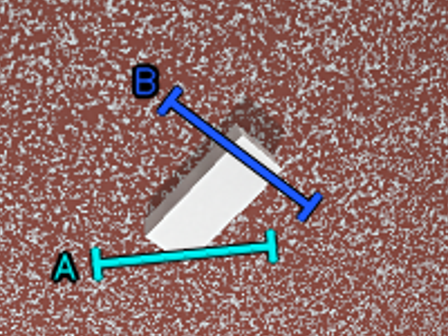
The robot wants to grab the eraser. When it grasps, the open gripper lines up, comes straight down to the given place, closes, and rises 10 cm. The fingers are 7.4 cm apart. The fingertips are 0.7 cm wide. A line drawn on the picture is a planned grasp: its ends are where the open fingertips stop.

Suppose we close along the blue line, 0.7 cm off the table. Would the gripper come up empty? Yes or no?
No
